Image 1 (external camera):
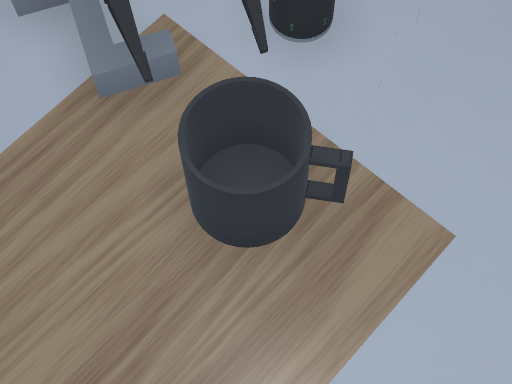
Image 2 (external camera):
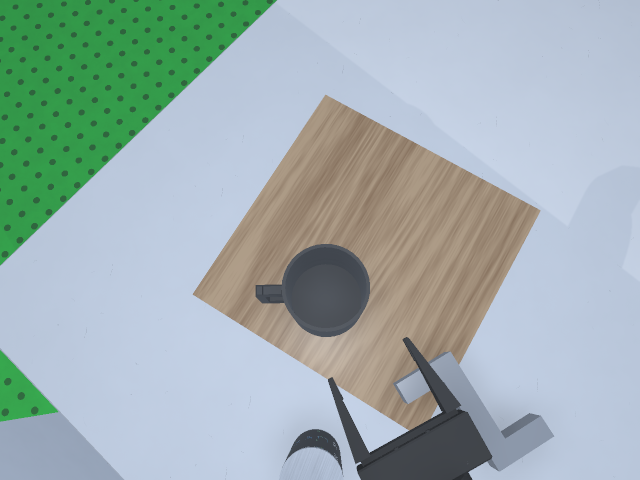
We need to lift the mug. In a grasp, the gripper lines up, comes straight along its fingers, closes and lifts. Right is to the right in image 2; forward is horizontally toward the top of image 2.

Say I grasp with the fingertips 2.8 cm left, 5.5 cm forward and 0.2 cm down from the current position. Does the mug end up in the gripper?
No
